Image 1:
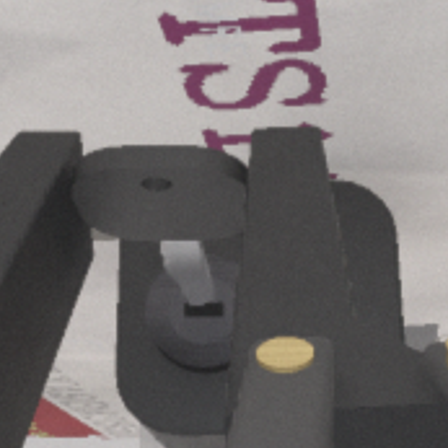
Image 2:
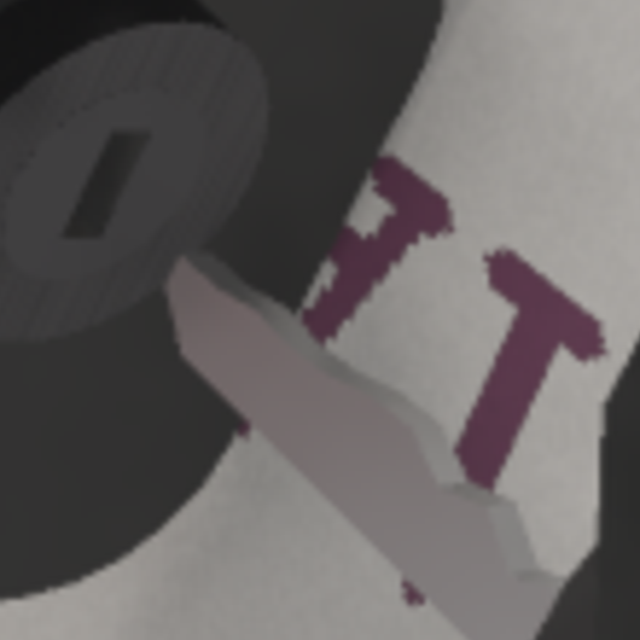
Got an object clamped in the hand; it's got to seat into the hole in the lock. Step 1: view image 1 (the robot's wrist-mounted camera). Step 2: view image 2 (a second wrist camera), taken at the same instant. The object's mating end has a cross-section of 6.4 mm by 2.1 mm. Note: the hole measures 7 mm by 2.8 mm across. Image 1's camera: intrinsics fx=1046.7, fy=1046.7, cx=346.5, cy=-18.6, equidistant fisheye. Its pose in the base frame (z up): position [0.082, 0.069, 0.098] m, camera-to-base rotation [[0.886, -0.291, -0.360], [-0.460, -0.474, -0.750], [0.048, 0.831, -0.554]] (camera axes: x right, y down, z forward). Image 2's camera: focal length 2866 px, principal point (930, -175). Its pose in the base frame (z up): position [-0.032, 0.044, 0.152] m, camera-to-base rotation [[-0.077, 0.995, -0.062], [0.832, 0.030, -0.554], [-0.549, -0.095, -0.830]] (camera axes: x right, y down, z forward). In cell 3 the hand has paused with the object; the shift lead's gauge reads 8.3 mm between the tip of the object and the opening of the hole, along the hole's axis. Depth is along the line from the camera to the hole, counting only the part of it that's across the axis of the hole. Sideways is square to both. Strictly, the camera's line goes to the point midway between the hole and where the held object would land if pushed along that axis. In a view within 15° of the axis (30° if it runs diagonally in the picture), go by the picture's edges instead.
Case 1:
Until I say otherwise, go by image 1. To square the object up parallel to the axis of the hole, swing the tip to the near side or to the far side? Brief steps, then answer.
Tip at (196, 299)
50 mm back along its center line: (154, 165)
If it were straight, that would be at (152, 184)
The difference has a component of 17.3 px to the far side
At about 7.33 px/mm, that's 17.3 / 7.33 = 2.4 mm
Its rear end leans asin(2.4 / 50) = 3° that way, so its tip points to the near side
Final answer: far side
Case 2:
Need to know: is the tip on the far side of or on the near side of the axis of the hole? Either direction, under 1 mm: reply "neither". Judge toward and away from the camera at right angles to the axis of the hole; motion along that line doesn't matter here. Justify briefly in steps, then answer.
Image 1: tip at (196, 299), hole at (203, 310)
Image 2: tip at (188, 268), hole at (105, 183)
Let g be the gap along the axis, d the offset away from image 1's camera, and s the offset to the right in image 1
s ≈ -0.5 mm
In image 1 it looks 2.1 mm out along the axis: 0.29 g + 0.96 d = 2.1
In image 2 it looks 6.1 mm out along the axis: 0.78 g + 0.37 d + 0.5 s = 6.1
Solving: g = 8.3 mm, d = -0.3 mm
Final answer: neither
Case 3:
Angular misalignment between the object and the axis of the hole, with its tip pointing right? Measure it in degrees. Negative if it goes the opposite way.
-1
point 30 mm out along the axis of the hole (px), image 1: (182, 255)
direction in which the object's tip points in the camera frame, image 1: [-0.02, 0.60, 0.80]
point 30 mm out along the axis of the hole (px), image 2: (444, 537)
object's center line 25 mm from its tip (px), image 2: (499, 573)
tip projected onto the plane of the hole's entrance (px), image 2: (101, 178)
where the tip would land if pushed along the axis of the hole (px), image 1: (201, 312)
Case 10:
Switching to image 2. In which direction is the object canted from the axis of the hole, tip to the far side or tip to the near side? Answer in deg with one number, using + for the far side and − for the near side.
-3
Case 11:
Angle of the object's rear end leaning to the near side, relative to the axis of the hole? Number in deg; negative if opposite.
-3
